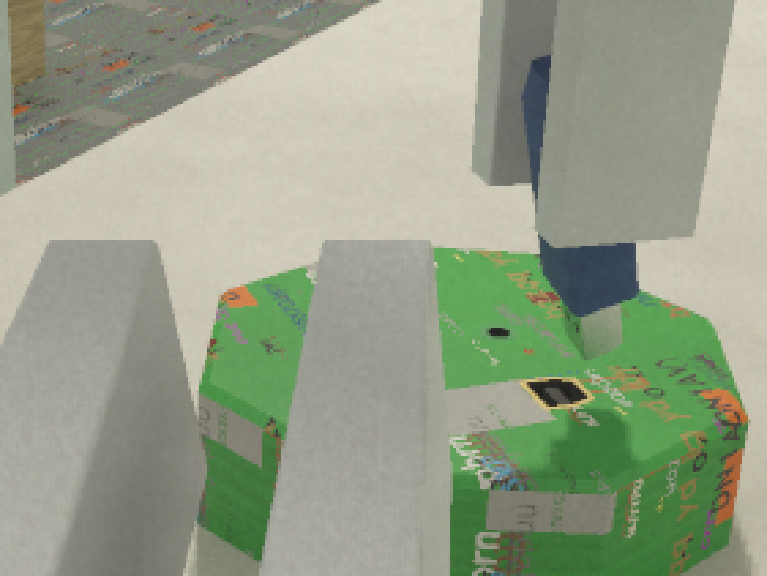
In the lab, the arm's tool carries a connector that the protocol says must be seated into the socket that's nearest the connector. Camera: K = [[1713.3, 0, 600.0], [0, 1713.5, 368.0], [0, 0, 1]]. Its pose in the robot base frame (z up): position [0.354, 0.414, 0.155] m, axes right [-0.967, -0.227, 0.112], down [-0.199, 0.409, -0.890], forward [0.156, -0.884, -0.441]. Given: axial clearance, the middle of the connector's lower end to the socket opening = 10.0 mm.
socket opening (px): (558, 392)
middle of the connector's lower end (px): (595, 340)
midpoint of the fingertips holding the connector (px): (579, 202)
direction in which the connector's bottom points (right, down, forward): [0.07, 0.73, 0.68]
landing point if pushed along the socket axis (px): (589, 394)
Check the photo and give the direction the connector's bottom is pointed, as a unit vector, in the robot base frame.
[-0.10, -0.32, -0.94]
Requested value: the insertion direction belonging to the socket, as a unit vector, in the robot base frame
[0.00, 0.00, -1.00]
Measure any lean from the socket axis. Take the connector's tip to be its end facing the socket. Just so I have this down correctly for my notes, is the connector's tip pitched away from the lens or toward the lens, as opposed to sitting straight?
Away
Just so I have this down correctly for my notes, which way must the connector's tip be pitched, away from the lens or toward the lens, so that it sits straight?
Toward
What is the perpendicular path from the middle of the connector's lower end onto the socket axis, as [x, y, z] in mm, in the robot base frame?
[4.9, 1.3, 0.0]
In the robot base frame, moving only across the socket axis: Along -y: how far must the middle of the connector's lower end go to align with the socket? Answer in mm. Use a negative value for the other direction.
-1.3
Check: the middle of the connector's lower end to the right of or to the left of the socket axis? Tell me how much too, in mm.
5.1 mm right
